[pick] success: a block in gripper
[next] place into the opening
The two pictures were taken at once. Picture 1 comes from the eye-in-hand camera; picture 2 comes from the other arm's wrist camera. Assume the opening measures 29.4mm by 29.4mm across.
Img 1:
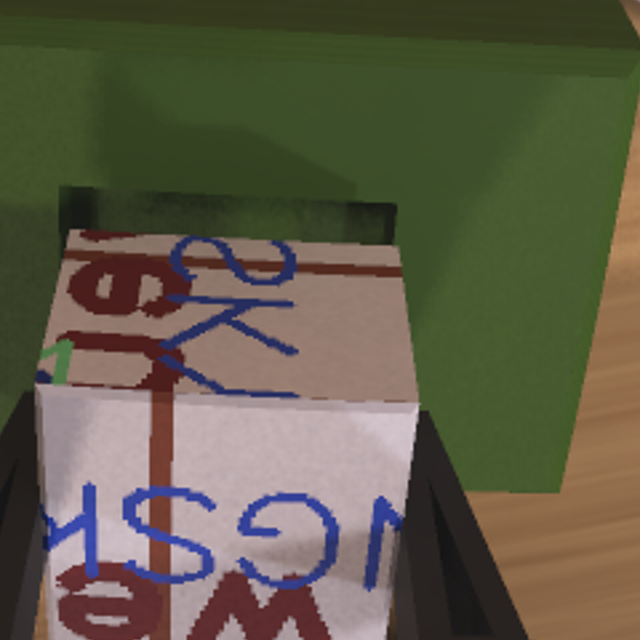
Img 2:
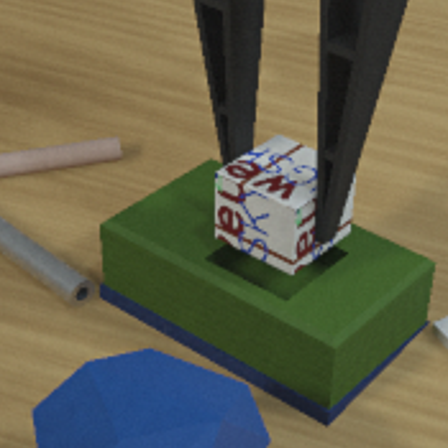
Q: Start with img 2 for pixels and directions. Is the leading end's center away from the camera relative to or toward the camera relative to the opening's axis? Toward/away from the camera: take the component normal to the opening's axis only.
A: away
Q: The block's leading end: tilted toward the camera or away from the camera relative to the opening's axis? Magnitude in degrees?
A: 0.0°
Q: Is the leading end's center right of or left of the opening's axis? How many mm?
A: right, 1 mm
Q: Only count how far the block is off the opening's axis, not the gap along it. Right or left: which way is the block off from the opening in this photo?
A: It's off to the right.
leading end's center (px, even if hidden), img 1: (228, 365)
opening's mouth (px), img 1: (221, 333)
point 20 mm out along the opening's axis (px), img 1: (213, 477)
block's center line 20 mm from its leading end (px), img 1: (221, 521)
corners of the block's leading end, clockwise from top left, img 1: (78, 231), (390, 248), (363, 481), (82, 467)
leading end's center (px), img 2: (283, 235)
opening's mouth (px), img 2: (277, 255)
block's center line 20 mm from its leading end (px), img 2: (286, 174)
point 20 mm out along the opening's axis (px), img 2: (280, 196)
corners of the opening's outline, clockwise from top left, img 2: (203, 258), (268, 214), (349, 253), (286, 301)
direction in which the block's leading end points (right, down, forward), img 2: [-0.05, 0.77, 0.64]
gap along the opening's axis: 7 mm
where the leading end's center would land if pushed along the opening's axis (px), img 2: (282, 254)
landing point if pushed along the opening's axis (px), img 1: (230, 322)
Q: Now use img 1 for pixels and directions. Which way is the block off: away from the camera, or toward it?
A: toward
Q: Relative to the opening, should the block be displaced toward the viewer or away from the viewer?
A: Away from the viewer
